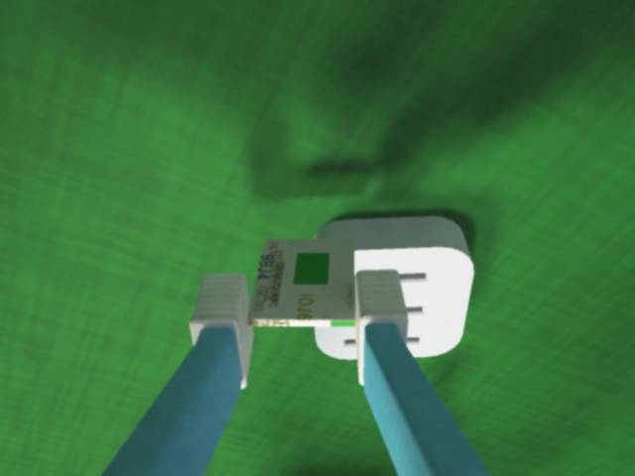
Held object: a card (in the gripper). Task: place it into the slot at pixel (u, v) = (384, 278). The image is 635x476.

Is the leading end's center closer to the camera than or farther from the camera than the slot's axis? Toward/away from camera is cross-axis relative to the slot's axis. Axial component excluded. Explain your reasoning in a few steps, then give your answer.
Leading end at (309, 241), slot at (384, 278)
Gap along the axis ≈ 2.7 mm
Pushed straight in, it lands at (309, 235)
Its miss has a component of 48.1 px closer to the camera
Scale that way ≈ 2.62 px/mm
Offset = 48.1 / 2.62 = 18.4 mm
Answer: closer
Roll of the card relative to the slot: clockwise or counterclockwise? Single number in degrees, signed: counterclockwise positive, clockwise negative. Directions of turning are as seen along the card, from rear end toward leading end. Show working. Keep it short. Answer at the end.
Across its leading end, its midline runs from (265, 241) to (354, 241)
Matched to the slot, that would run from (265, 242) to (354, 241)
So it's rolled about 1° clockwise
Answer: -1
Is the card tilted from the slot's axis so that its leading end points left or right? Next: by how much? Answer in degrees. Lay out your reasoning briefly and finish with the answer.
Leading end at (309, 241)
30 mm back along its center line: (301, 317)
If it were straight, that would be at (308, 327)
The difference has a component of 5.5 px left
At about 4.42 px/mm, that's 5.5 / 4.42 = 1.2 mm
Its rear end leans asin(1.2 / 30) = 2° that way, so its leading end points right
Answer: right, 2°
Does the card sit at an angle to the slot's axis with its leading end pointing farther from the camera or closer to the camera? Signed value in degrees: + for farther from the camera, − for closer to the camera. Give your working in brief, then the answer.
Leading end at (309, 241)
30 mm back along its center line: (301, 317)
If it were straight, that would be at (308, 327)
The difference has a component of 9.8 px closer to the camera
At about 2.97 px/mm, that's 9.8 / 2.97 = 3.3 mm
Its rear end leans asin(3.3 / 30) = 6° that way, so its leading end points farther from the camera
Answer: +6
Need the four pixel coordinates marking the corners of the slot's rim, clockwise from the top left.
(343, 277), (427, 274), (426, 280), (343, 283)
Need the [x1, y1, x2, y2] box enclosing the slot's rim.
[343, 274, 427, 283]
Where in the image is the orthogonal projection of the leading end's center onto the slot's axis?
(385, 285)
